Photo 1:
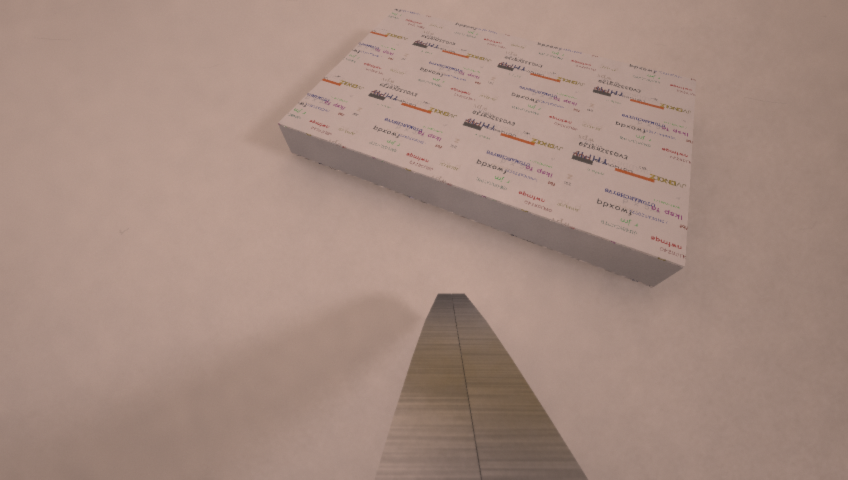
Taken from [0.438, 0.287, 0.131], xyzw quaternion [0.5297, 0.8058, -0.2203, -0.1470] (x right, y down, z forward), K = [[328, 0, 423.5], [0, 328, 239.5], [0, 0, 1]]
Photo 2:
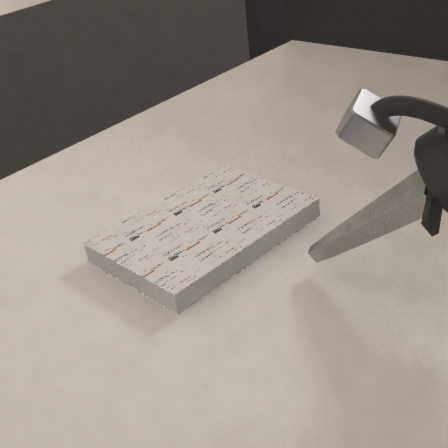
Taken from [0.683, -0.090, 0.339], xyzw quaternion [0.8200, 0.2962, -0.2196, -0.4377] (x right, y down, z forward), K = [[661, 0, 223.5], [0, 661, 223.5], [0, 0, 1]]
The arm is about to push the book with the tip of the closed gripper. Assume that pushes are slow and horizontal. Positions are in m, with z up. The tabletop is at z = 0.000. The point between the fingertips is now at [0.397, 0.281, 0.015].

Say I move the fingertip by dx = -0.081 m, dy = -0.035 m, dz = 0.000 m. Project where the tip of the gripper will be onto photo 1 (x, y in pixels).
[443, 137]

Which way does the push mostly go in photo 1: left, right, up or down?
up

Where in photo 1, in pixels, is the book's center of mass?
[494, 116]

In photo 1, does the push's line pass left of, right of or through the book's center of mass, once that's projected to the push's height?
Left of it

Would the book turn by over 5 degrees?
Yes
